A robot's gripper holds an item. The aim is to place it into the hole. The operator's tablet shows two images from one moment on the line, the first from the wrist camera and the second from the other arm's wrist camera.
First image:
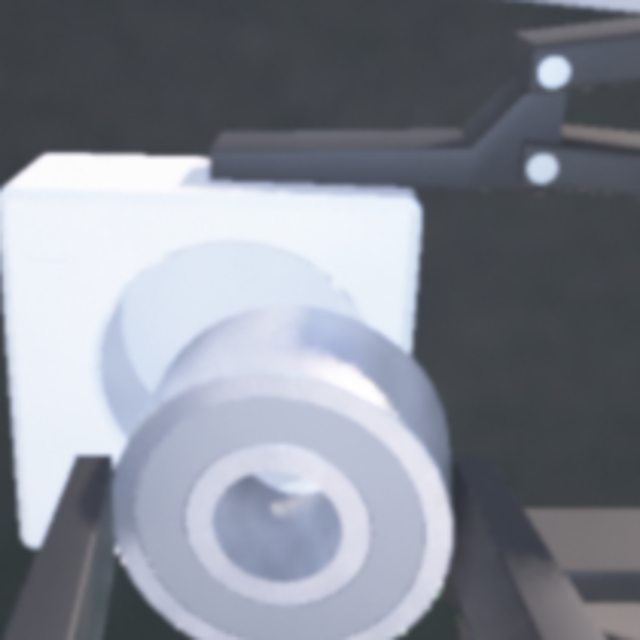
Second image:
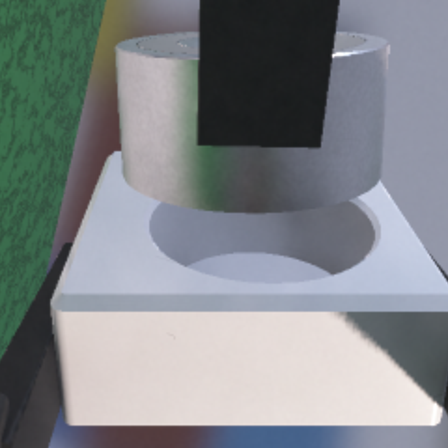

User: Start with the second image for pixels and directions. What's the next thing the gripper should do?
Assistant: Swing the item's rear end 5 degrees to the near side, pivoting on its leading end. Move the item 2 mm right and 11 mm to the far side. Then push it straight in.
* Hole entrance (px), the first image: [234, 376]
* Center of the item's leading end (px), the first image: [295, 443]
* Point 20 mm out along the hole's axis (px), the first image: [224, 432]
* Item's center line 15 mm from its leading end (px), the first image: [283, 496]
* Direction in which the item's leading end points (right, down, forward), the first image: [0.16, -0.36, 0.92]
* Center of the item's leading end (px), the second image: [250, 165]
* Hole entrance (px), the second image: [260, 216]
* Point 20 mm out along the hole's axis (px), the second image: [263, 127]
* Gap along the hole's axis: 16 mm
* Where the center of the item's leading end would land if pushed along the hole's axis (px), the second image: [247, 243]
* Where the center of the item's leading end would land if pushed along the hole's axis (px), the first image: [297, 397]
